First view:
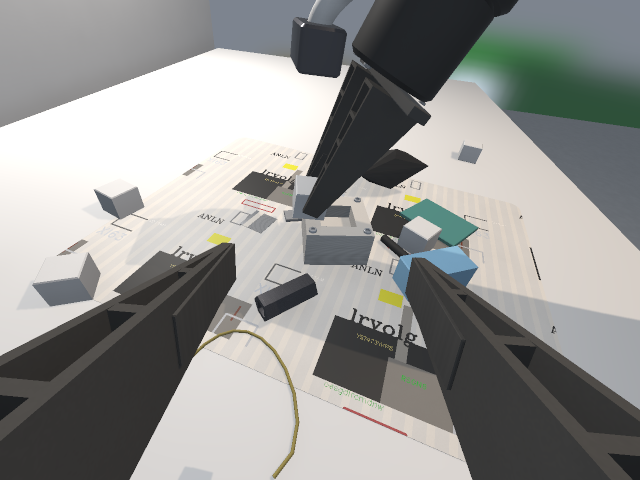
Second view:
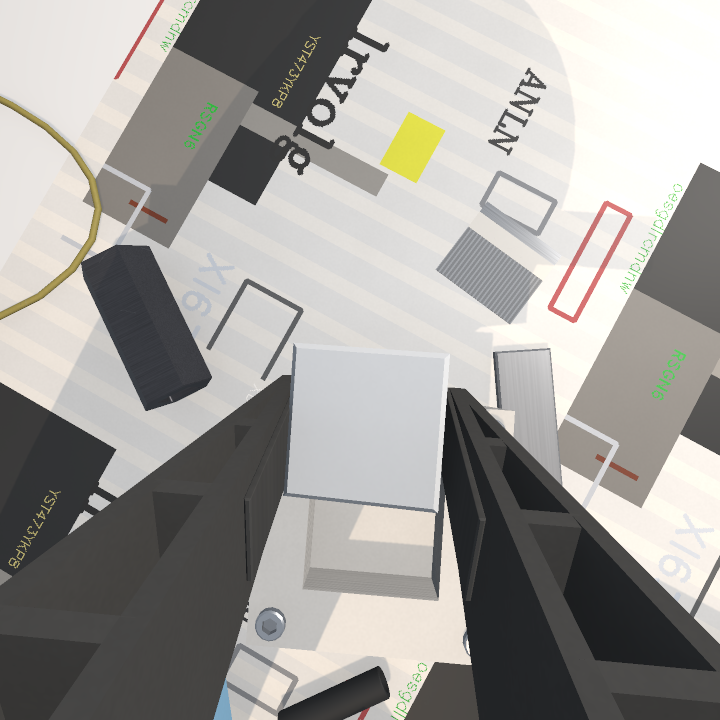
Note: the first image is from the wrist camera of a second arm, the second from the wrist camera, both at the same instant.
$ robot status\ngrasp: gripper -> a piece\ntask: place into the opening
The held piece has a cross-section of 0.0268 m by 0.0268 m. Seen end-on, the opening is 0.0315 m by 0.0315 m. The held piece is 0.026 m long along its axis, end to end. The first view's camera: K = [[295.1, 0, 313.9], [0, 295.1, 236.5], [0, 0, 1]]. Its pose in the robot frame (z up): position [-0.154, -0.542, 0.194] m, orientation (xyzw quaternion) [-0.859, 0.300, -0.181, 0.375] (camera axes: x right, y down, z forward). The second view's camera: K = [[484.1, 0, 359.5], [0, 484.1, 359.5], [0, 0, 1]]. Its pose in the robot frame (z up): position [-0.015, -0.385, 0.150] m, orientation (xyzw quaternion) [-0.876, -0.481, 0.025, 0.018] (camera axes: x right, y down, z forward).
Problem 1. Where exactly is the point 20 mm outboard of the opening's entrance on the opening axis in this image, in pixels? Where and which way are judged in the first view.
(340, 197)
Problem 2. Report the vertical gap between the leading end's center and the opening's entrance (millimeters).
6.9 mm
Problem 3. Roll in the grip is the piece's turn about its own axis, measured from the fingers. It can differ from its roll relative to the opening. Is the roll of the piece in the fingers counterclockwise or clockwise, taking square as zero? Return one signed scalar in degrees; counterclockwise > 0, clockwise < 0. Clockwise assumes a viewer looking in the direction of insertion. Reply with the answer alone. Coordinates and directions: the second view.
0
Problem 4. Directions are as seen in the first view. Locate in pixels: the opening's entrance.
(336, 215)
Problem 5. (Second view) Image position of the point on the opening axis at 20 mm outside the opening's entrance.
(375, 555)
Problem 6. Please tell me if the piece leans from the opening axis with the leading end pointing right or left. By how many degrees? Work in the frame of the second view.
Right, 6 degrees
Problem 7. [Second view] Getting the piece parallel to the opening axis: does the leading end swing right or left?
Left
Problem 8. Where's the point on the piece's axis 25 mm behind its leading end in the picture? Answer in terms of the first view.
(312, 186)
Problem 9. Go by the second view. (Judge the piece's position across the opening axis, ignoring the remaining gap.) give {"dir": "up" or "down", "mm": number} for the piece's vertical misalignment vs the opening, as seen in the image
{"dir": "up", "mm": 27.2}
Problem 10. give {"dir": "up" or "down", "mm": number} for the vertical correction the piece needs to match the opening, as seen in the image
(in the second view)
{"dir": "down", "mm": 27.2}
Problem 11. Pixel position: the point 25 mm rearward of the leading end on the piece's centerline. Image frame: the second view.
(364, 426)
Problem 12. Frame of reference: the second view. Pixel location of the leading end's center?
(378, 409)
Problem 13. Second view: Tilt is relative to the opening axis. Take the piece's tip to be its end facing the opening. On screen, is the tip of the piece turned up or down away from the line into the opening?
up
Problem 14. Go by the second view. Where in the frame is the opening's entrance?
(375, 525)
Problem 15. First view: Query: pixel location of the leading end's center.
(307, 209)
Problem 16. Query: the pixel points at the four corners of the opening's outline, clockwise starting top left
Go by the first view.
(318, 205), (351, 206), (356, 226), (321, 226)
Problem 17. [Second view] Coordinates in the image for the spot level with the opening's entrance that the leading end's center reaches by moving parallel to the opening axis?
(377, 408)
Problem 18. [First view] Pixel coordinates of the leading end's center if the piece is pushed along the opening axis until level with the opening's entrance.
(307, 215)
